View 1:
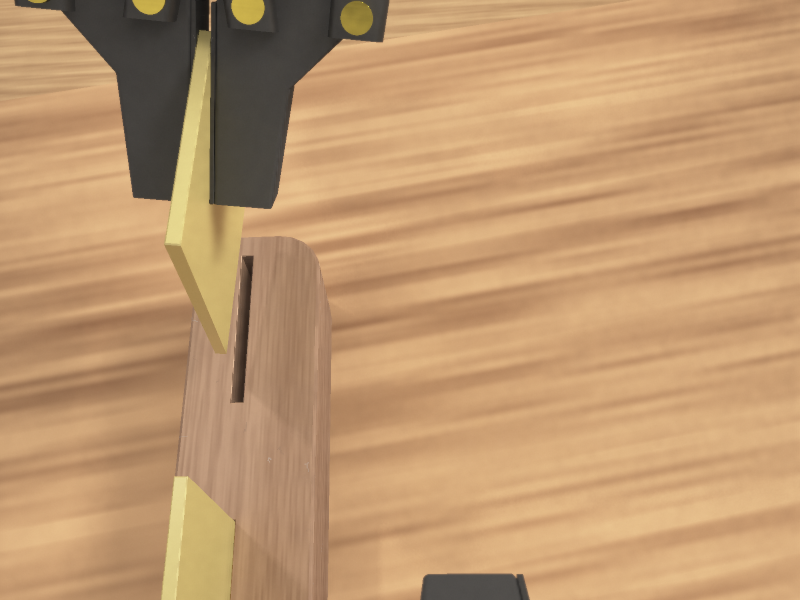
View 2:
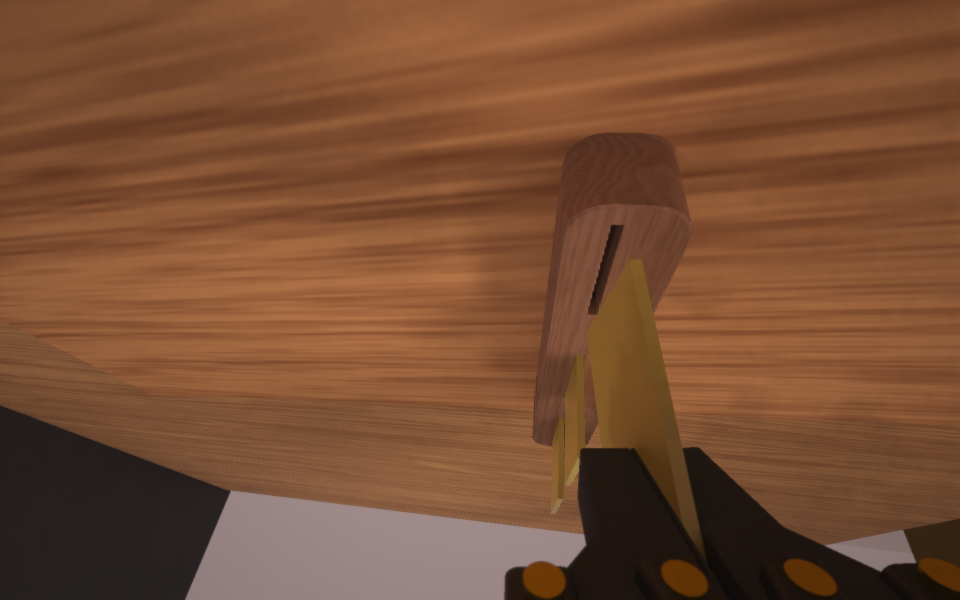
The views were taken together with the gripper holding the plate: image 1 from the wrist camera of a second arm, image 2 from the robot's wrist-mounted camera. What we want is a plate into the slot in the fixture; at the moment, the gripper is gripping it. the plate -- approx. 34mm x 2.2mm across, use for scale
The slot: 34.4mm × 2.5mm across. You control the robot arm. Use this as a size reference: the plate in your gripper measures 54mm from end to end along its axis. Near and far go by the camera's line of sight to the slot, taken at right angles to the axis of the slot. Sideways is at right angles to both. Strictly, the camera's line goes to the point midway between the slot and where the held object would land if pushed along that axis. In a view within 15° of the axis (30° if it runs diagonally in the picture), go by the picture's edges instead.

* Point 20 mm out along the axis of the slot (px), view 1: [220, 279]
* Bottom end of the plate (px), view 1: [231, 273]
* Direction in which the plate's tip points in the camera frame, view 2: [-0.01, -0.89, 0.45]
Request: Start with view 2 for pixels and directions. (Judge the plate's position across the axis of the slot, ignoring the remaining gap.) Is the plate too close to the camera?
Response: Yes.
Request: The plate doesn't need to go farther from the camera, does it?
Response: Yes, it does.
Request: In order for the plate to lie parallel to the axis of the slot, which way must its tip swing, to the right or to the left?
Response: Right
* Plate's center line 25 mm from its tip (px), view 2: [628, 418]
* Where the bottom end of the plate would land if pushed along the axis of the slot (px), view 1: [243, 299]
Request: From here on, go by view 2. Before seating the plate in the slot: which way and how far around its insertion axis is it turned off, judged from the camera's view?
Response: clockwise 4°
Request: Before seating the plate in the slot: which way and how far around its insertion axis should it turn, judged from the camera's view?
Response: counterclockwise 4°
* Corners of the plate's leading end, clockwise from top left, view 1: [235, 197], [246, 198], [226, 354], [215, 353]
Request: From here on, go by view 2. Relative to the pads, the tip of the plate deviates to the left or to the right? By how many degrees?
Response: 0 degrees
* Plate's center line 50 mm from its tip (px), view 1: [194, 146]
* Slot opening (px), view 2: [602, 276]
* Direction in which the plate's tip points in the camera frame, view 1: [-0.09, 0.33, 0.94]
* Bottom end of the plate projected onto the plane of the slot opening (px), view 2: [606, 259]
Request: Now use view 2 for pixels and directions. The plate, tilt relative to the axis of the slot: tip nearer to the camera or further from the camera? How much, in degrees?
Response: Nearer, 10 degrees
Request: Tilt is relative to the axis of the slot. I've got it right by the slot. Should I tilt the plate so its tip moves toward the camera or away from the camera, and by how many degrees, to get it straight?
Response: Tip away from the camera, 10°
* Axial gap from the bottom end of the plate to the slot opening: 11.7 mm
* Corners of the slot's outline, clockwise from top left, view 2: [611, 225], [623, 225], [596, 315], [587, 314]
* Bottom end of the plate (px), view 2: [609, 300]
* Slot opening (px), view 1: [242, 325]
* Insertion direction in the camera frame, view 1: [0.03, 0.46, 0.89]
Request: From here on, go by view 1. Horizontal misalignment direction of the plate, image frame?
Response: right
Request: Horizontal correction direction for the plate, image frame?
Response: left
